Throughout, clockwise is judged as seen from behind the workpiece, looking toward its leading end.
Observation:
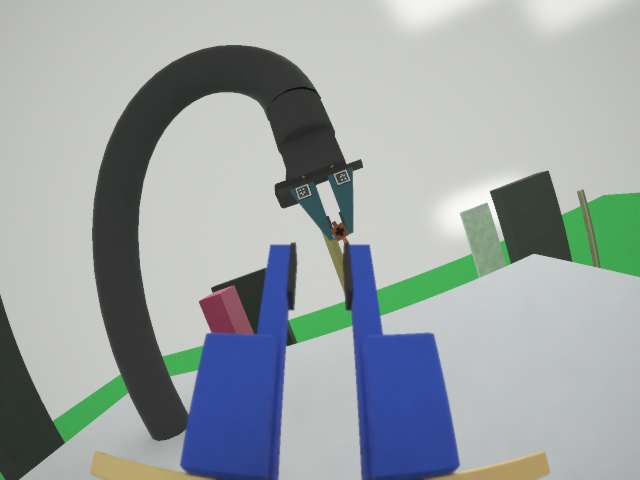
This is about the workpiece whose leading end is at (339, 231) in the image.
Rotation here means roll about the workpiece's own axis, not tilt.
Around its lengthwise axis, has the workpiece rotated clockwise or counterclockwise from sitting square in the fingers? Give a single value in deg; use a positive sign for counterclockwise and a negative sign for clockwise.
-13
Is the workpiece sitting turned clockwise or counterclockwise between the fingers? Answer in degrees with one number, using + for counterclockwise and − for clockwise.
-13
